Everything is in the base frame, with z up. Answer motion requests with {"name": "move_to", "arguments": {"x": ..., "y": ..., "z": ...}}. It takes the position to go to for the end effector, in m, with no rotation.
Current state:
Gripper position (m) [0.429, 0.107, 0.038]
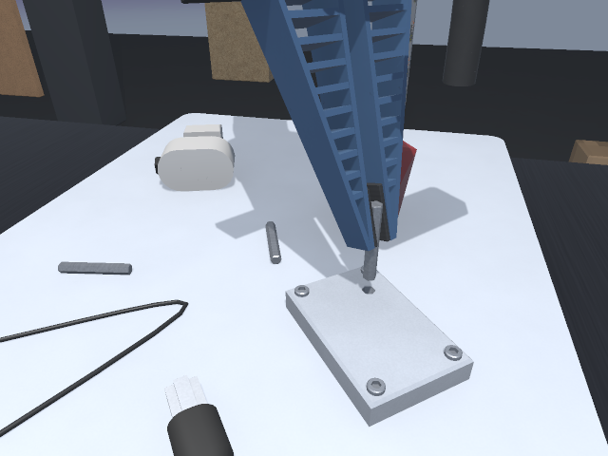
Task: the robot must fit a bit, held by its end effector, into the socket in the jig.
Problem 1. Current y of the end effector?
0.107

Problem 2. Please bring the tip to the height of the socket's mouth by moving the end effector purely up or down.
{"name": "move_to", "arguments": {"x": 0.429, "y": 0.107, "z": 0.029}}

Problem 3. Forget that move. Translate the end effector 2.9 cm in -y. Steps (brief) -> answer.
Now at [0.429, 0.107, 0.038]
Move by [0.000, -0.029, 0.000]
x: 0.429 + 0.000 = 0.429
y: 0.107 - 0.029 = 0.078
z: 0.038 + 0.000 = 0.038
So: {"name": "move_to", "arguments": {"x": 0.429, "y": 0.078, "z": 0.038}}
